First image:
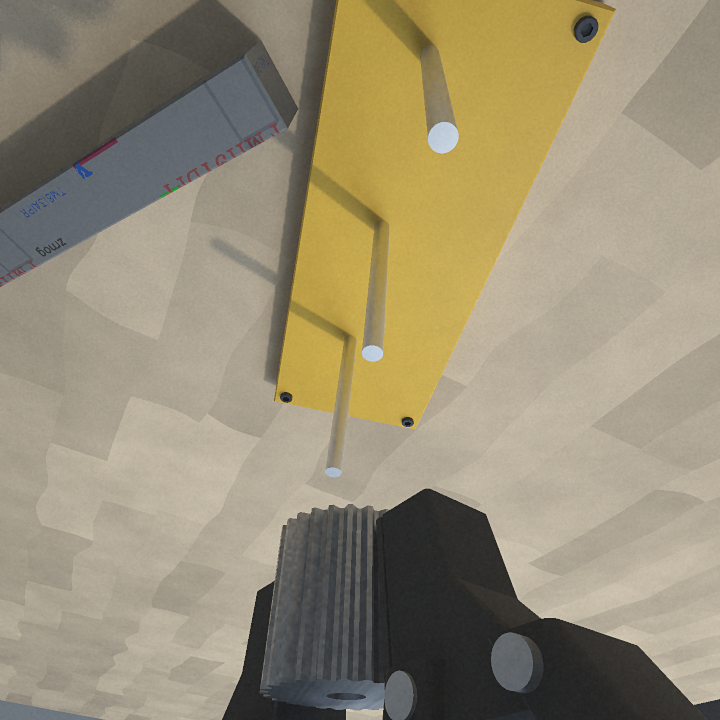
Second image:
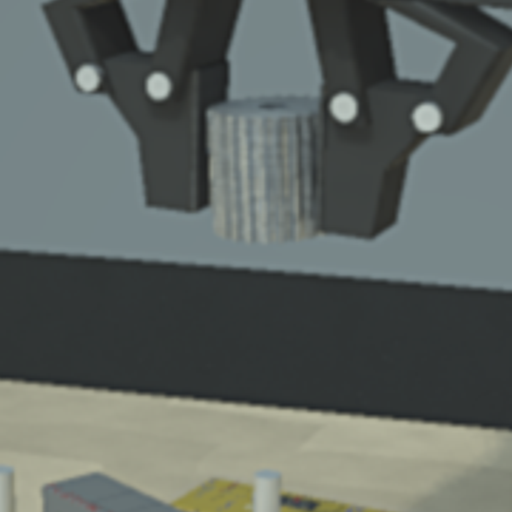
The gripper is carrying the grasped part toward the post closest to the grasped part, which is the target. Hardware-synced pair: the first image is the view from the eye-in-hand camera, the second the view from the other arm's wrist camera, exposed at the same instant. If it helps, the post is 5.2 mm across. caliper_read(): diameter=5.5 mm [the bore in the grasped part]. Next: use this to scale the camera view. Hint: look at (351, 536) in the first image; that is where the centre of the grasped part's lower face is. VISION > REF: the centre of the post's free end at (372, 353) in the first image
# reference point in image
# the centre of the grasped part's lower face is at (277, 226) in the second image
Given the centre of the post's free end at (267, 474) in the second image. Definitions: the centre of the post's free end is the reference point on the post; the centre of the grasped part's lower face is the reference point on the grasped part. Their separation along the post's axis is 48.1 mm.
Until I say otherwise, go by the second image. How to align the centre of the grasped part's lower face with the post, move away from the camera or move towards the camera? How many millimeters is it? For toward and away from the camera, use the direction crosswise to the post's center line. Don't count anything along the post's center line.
1.3 mm towards
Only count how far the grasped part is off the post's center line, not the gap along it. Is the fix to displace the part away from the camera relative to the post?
No
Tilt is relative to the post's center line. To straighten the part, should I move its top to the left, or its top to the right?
Top to the right
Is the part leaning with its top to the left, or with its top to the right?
Top to the left
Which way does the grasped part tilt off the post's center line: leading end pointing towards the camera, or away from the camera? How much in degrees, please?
4° away
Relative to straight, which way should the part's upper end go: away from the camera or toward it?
Its upper end should go away from the camera.
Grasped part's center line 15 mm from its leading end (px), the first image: (348, 635)
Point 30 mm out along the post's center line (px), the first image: (364, 453)
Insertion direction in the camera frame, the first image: [0.07, -0.67, 0.74]
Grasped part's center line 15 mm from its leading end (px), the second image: (274, 147)
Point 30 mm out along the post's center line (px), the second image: (271, 323)
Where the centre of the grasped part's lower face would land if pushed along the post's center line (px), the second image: (271, 472)
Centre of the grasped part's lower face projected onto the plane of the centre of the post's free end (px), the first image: (367, 350)
